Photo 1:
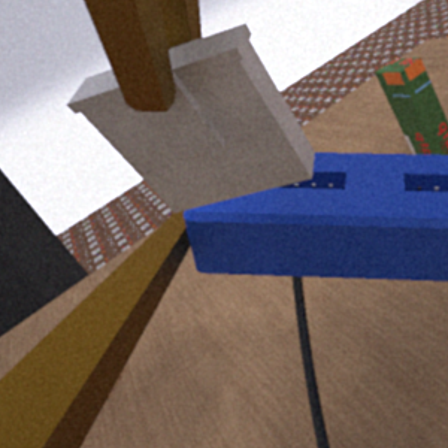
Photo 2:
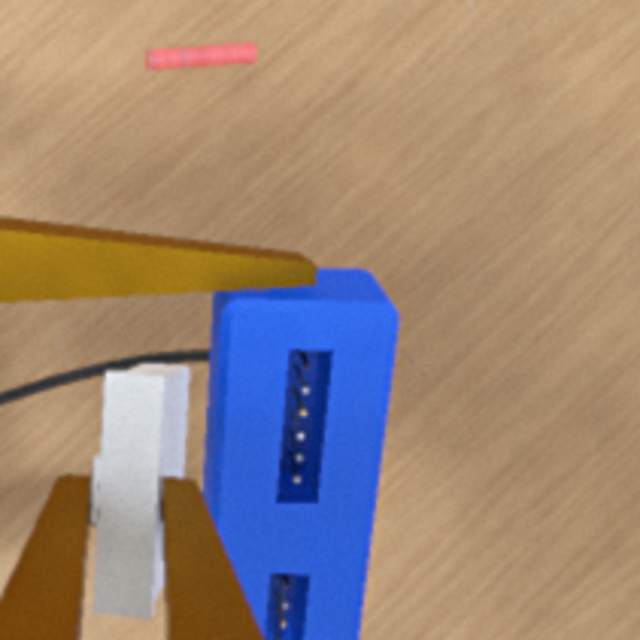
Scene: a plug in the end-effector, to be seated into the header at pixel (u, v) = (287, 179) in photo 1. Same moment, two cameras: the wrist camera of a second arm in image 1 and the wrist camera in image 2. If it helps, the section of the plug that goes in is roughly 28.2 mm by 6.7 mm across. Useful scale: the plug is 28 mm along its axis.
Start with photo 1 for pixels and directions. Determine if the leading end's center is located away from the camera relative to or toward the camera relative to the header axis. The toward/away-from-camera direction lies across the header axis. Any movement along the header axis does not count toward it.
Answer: toward
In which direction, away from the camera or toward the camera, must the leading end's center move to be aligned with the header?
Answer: away
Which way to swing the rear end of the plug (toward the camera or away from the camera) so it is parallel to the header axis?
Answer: away
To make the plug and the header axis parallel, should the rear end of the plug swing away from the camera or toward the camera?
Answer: away
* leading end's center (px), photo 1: (244, 183)
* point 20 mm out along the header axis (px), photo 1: (281, 106)
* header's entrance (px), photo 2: (303, 429)
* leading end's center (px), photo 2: (162, 458)
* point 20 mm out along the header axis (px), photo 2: (325, 493)
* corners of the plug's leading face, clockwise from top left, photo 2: (145, 363), (189, 366), (179, 554), (135, 549)
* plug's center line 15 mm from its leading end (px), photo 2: (145, 476)
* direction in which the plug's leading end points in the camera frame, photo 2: [0.22, -0.01, 0.98]
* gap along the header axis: 16 mm
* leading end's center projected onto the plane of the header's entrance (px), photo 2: (160, 409)
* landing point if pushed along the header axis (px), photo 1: (254, 248)
